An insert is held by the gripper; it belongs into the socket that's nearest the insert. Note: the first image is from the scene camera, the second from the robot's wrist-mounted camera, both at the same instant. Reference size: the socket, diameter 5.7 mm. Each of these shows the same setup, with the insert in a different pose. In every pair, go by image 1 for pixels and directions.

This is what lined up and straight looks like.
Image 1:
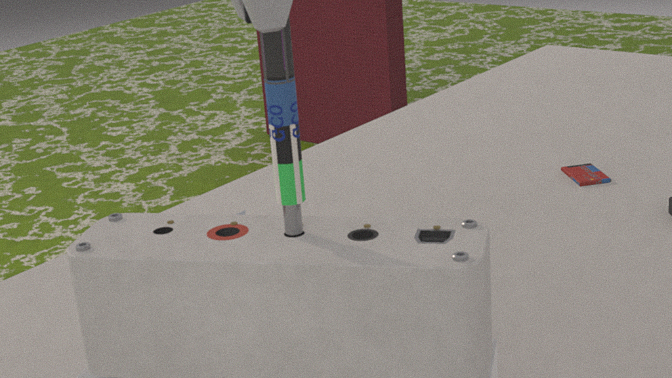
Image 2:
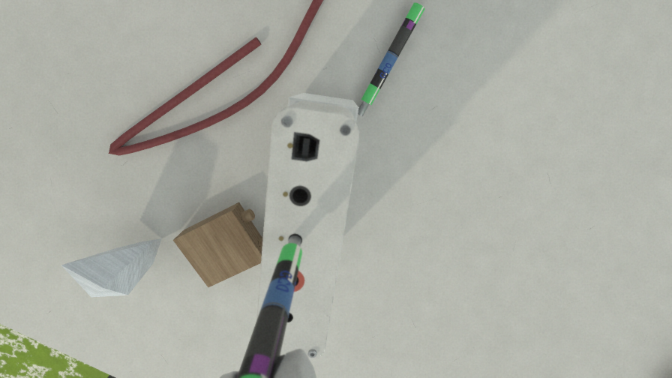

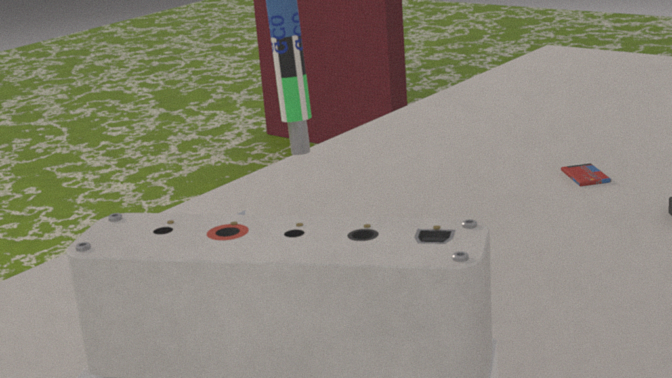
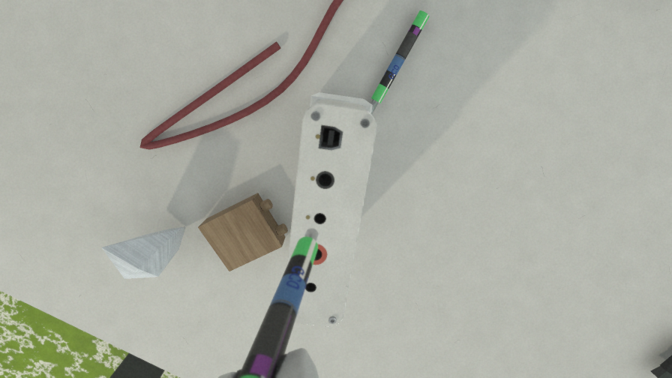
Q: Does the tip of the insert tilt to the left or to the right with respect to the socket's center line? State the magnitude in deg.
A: 2.1° right
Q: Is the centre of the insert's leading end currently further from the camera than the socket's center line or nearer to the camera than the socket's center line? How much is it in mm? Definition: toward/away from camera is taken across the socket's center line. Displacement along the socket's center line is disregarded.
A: 1.1 mm further
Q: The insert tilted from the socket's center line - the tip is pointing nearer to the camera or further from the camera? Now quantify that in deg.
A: 6.5° nearer
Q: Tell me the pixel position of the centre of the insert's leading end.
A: (301, 153)

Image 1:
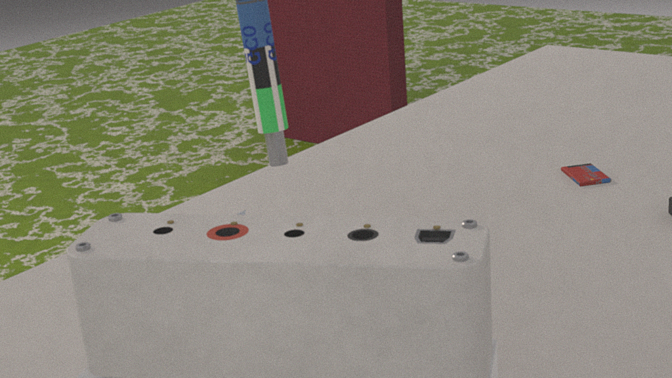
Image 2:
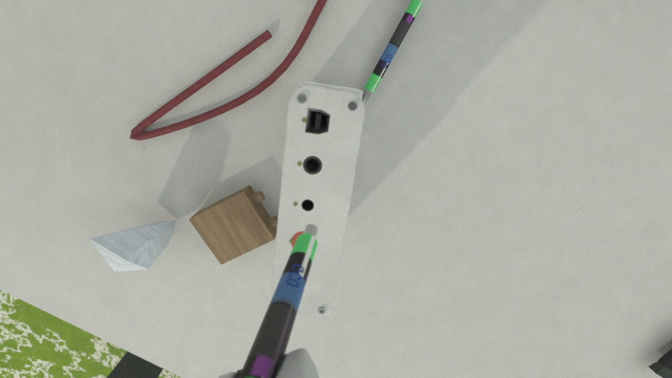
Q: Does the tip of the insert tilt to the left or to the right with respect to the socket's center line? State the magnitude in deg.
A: 3.9° right
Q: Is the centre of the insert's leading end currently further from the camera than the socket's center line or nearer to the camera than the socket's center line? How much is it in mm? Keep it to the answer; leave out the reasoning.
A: 3.2 mm nearer
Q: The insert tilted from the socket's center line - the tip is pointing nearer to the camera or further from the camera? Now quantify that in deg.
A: 6.6° nearer
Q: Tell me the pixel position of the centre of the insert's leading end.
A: (279, 164)

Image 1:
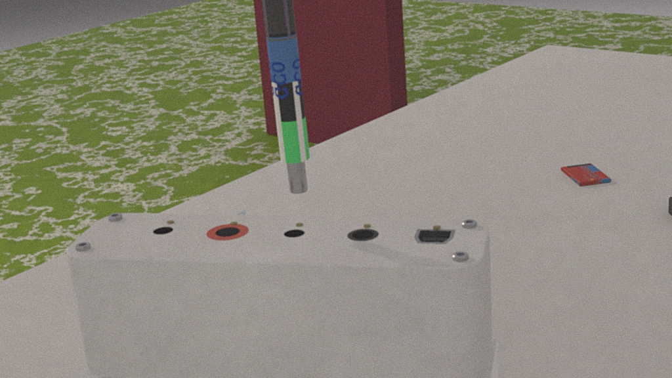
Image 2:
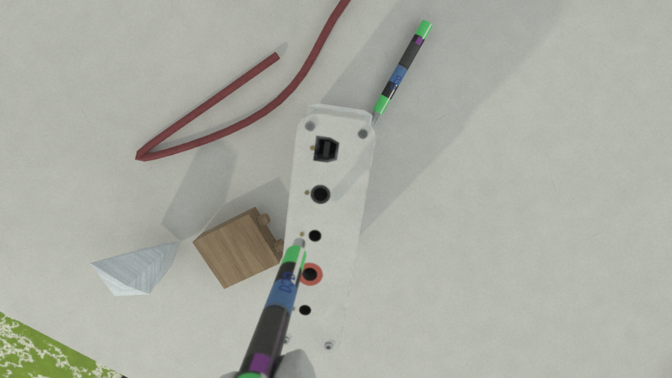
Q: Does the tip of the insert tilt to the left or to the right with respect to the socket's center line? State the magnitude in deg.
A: 1.1° right
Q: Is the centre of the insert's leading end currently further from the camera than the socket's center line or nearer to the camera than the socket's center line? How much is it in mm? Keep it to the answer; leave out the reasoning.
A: 4.8 mm further
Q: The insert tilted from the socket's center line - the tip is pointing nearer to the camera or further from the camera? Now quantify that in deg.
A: 0.8° nearer
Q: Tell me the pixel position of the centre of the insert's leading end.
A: (298, 190)

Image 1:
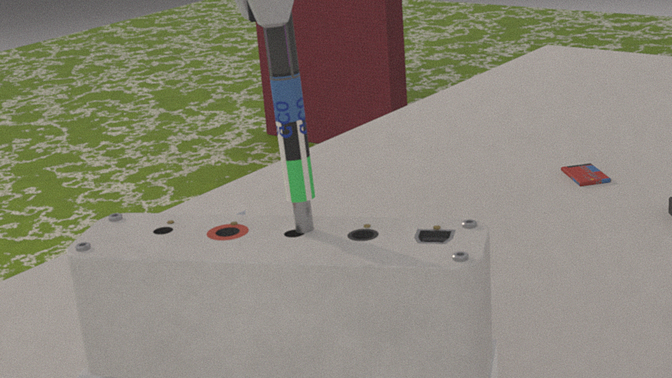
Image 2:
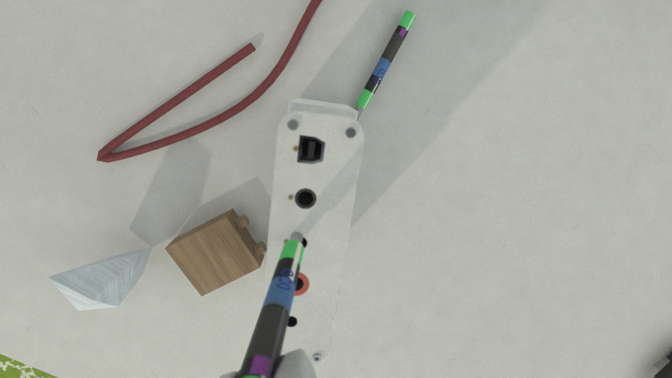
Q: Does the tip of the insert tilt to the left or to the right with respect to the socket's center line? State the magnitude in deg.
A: 2.1° right
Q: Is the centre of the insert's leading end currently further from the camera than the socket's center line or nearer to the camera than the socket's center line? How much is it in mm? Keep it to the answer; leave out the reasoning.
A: 0.8 mm further
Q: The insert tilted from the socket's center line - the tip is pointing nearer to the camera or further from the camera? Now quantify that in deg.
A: 4.1° nearer
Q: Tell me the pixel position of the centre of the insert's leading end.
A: (305, 230)

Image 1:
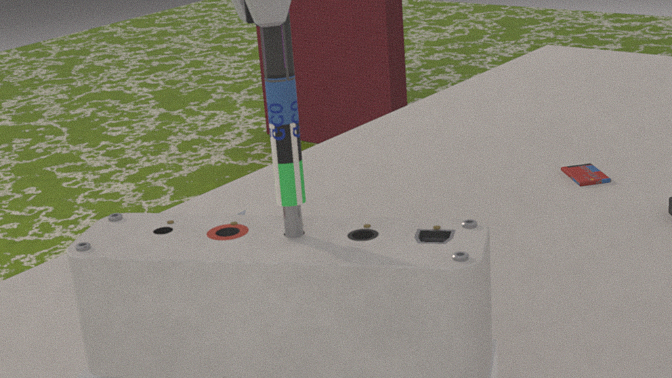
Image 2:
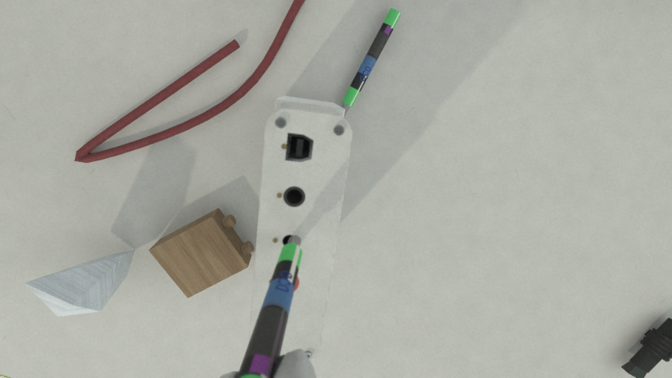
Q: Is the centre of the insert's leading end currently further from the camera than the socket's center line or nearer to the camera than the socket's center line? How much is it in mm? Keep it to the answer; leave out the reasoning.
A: 2.3 mm nearer
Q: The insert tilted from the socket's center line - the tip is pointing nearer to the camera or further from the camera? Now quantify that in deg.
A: 5.9° nearer
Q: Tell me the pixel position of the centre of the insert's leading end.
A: (294, 235)
